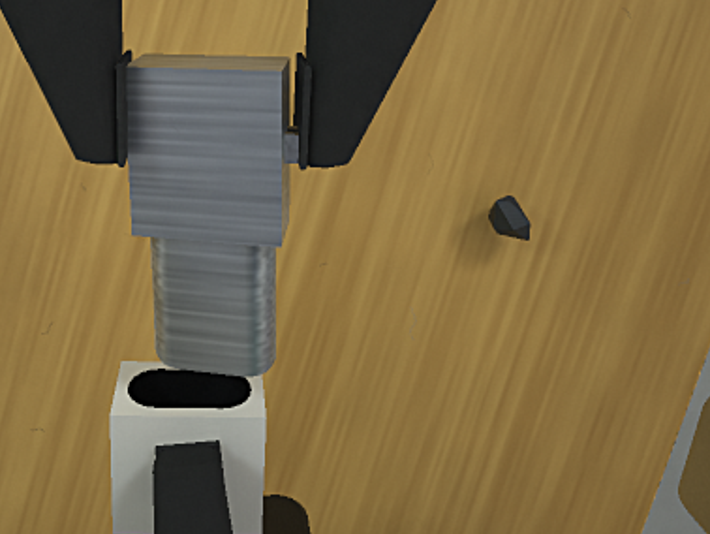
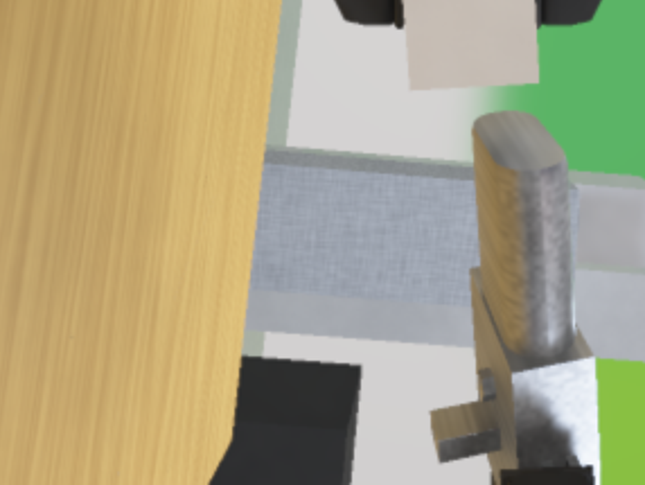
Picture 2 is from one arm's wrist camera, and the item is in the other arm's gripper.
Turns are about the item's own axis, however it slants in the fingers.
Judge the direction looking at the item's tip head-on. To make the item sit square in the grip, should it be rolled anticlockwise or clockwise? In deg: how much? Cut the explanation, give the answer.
12° clockwise

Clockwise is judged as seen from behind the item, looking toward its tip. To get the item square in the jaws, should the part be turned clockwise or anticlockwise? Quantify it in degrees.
12° anticlockwise

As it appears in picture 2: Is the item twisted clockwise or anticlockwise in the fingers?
Anticlockwise

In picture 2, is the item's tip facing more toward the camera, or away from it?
Toward
